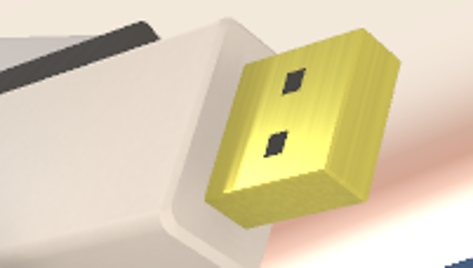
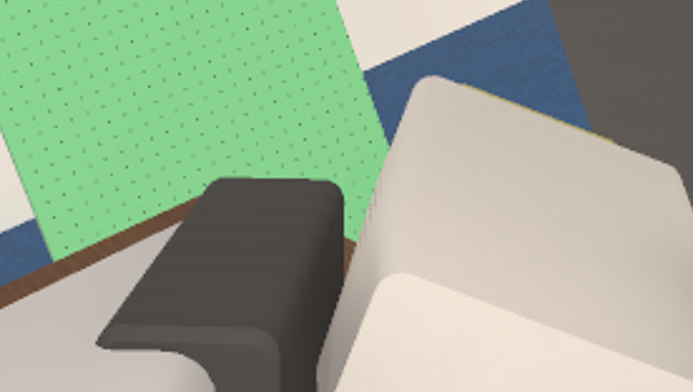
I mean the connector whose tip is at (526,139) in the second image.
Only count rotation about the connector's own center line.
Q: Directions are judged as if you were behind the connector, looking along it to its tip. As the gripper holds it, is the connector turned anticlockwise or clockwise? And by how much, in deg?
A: Clockwise, 21°
